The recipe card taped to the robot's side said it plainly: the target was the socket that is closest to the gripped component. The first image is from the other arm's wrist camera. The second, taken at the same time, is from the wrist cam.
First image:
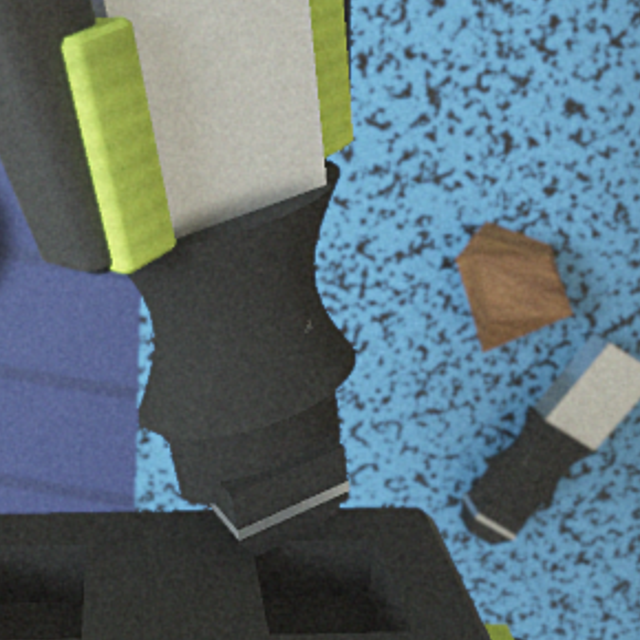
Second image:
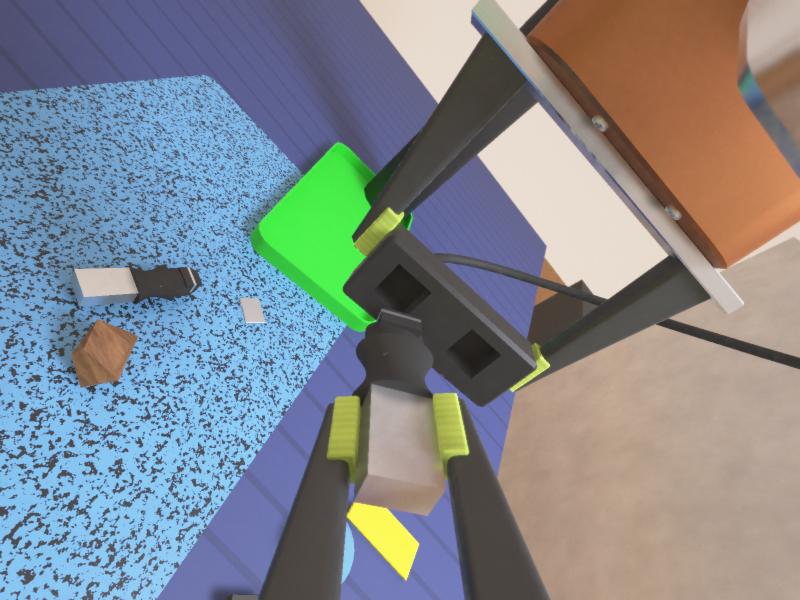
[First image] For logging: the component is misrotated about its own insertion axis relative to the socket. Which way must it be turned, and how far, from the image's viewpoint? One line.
clockwise 21 degrees
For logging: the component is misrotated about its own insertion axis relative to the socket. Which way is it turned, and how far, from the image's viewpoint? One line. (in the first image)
counterclockwise 21 degrees
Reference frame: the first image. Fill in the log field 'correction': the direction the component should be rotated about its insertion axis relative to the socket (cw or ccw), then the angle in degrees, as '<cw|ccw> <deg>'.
cw 21
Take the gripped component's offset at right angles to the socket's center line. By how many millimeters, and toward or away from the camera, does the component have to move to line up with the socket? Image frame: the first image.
7.6 mm toward the camera.
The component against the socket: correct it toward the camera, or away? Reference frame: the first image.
toward the camera
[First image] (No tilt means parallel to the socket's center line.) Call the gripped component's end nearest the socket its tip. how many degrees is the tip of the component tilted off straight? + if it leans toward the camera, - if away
-4°
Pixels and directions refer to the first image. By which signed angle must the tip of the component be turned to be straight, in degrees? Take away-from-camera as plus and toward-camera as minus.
-4°
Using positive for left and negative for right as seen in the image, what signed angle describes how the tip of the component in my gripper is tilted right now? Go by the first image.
-11°
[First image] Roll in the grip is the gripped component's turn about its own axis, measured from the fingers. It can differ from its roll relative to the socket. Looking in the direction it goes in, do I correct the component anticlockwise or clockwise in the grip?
anticlockwise
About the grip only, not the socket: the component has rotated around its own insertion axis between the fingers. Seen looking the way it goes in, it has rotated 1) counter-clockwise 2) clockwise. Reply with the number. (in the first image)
2
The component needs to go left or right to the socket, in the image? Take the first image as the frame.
Right
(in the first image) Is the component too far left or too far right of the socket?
left
